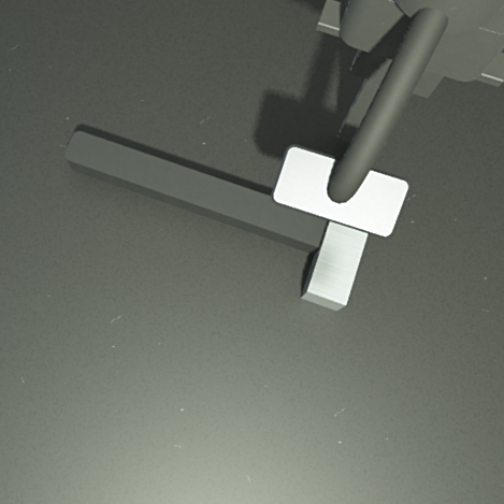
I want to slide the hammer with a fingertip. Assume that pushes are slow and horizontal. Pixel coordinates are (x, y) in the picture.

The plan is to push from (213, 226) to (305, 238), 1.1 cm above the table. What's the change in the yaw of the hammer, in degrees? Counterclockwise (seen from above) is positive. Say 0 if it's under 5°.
-13
